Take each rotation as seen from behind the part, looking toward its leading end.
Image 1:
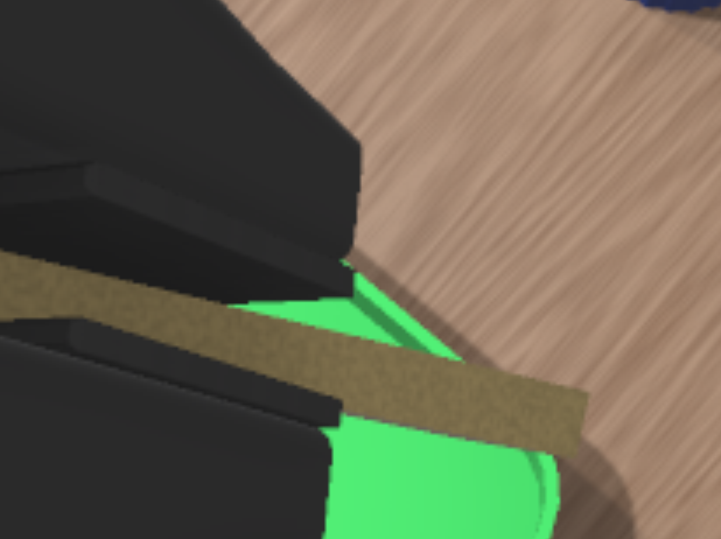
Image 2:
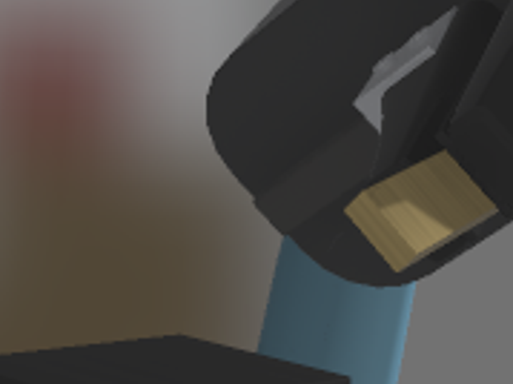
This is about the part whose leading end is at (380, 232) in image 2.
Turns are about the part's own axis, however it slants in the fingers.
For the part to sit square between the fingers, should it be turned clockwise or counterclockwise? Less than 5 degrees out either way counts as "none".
Counterclockwise

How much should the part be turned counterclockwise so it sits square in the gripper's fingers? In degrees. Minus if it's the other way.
8.9
